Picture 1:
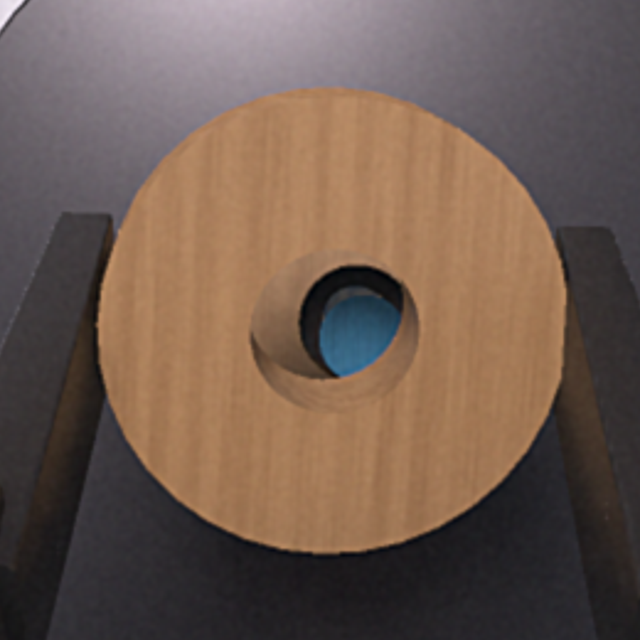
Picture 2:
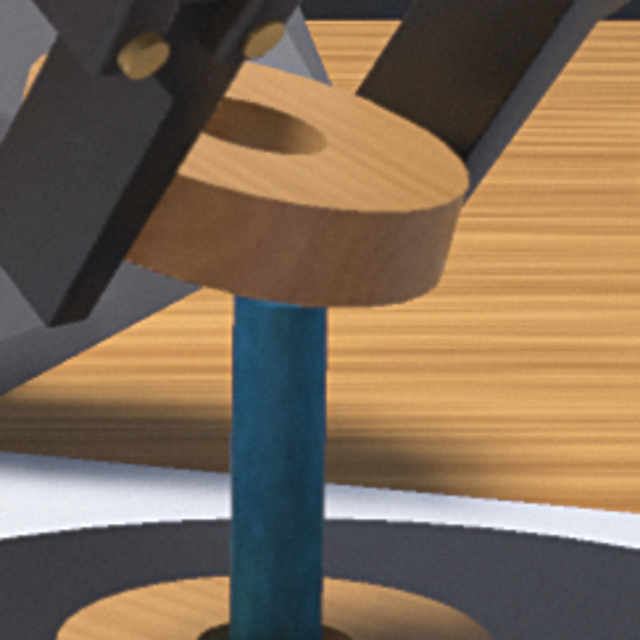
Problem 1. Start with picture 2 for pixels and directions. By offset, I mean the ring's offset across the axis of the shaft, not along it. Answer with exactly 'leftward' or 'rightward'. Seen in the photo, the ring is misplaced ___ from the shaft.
leftward
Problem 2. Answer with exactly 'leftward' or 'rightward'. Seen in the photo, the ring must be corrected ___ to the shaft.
rightward
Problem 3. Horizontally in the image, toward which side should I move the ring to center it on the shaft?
The right.
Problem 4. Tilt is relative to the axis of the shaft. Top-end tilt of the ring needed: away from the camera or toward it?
The top end needs tilting 5° away from the camera.
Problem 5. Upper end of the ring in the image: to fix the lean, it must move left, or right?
left
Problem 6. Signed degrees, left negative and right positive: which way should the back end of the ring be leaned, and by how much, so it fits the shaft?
-13°
